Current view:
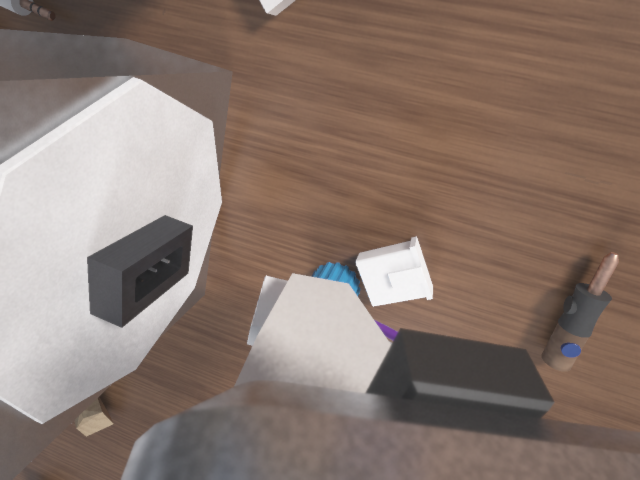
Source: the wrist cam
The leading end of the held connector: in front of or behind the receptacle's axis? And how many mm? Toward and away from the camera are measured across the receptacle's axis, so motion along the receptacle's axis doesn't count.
Behind, 1.7 mm
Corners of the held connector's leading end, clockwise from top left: [265, 274], [261, 293], [246, 345], [250, 325]
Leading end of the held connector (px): [256, 307]
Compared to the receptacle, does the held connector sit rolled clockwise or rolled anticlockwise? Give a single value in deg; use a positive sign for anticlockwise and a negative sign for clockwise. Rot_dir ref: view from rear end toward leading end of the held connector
6
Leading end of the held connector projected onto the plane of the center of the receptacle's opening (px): [164, 270]
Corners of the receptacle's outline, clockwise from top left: [135, 277], [182, 244], [180, 268], [134, 304]
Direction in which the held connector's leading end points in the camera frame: [-0.97, -0.24, -0.08]
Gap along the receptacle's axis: 31.0 mm
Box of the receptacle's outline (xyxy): [134, 244, 182, 304]
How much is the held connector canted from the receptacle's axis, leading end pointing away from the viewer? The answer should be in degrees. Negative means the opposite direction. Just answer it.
-12
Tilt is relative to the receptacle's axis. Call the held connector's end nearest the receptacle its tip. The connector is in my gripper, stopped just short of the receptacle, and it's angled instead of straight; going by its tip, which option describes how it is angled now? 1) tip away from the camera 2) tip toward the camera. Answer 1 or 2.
2
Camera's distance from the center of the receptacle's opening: 12.6 cm
